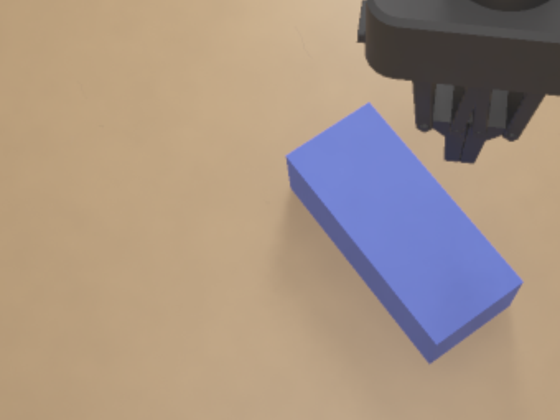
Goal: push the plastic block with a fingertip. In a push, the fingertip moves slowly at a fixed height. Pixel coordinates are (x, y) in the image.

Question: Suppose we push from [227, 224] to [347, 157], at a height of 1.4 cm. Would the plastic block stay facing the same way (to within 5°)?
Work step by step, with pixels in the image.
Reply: In the image, it goes mostly right.
The center of mass is at [398, 231]. Projected to the push's height, it's at [398, 236].
The push's line passes above the center of mass.
Pushing right, above the center of mass, turns it clockwise.
Answer: No.
